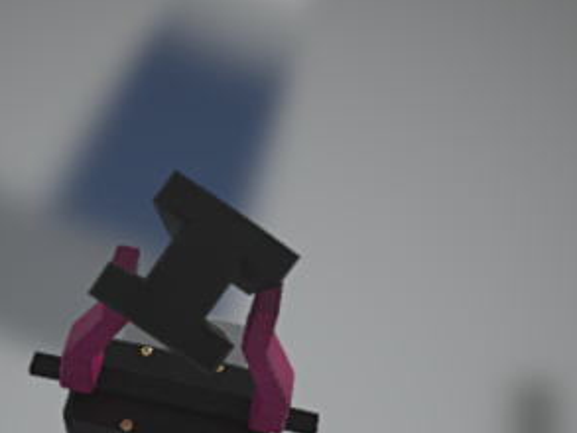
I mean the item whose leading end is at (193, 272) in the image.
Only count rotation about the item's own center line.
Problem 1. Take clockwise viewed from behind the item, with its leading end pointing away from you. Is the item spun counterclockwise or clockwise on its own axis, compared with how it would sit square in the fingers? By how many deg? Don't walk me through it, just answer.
Counterclockwise, 22°
